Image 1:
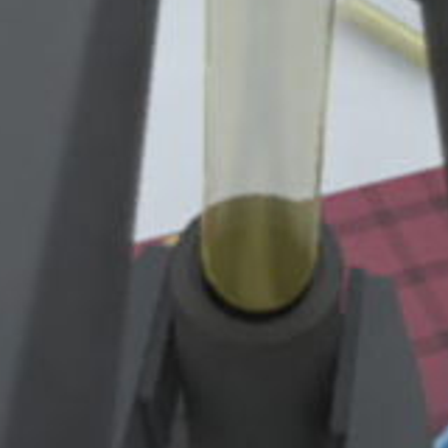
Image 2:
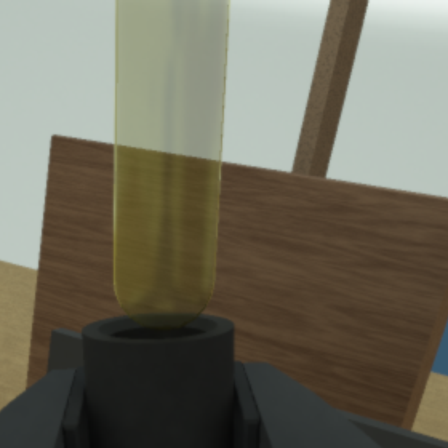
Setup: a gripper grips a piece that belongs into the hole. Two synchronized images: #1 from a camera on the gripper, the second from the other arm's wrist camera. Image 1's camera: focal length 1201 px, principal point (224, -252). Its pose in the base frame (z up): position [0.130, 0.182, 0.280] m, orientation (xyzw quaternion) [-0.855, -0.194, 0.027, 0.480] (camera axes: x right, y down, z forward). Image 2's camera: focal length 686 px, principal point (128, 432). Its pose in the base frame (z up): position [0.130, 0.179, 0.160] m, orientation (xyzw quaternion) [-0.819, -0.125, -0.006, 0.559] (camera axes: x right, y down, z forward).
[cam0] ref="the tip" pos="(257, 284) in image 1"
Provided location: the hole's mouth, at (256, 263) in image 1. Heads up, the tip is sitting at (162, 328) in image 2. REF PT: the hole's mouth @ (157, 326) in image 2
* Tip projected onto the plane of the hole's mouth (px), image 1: (257, 285)
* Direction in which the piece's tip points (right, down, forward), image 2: [-0.02, 0.94, 0.33]
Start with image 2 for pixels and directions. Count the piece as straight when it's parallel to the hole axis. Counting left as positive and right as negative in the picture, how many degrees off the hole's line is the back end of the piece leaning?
-3°
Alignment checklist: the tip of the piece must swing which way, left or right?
right
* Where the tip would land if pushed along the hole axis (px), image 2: (162, 330)
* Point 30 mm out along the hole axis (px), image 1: (248, 99)
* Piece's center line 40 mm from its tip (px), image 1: (267, 53)
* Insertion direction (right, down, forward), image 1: [0.05, 0.88, 0.48]
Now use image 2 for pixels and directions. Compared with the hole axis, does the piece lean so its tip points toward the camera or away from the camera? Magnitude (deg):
Toward, 1 degree
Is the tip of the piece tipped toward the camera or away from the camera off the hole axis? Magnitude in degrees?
Toward, 1 degree
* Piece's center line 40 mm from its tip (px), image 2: (172, 22)
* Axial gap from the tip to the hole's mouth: 0.2 mm
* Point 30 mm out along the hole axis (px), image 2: (150, 111)
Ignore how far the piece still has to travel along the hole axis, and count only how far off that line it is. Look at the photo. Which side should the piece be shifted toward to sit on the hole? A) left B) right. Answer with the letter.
A
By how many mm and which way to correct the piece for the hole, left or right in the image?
0.7 mm left
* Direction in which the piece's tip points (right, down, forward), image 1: [-0.02, 0.88, 0.48]
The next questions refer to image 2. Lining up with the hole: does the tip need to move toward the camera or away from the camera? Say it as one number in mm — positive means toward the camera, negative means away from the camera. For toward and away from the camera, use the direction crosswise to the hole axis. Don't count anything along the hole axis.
-3.2
